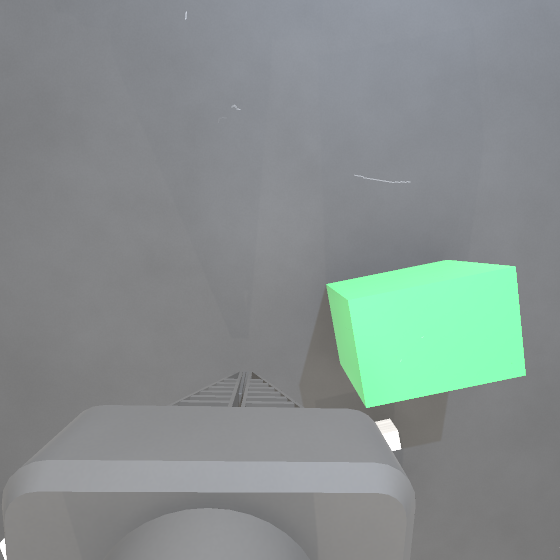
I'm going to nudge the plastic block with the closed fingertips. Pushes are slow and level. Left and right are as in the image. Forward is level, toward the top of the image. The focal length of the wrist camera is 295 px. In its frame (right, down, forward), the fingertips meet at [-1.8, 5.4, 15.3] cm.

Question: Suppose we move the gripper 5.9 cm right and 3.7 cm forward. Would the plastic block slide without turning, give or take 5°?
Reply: No

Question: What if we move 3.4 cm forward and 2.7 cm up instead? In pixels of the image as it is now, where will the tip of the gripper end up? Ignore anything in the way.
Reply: [239, 337]
